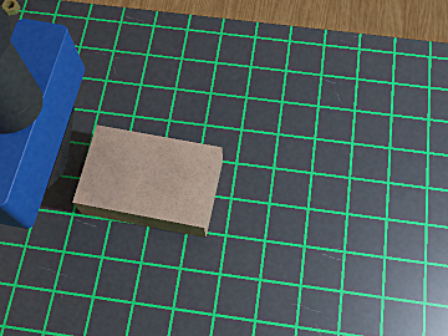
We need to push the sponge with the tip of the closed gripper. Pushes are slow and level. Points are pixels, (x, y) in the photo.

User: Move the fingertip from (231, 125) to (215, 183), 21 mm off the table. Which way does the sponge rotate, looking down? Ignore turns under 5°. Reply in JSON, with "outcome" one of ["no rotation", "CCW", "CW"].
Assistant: {"outcome": "CW"}
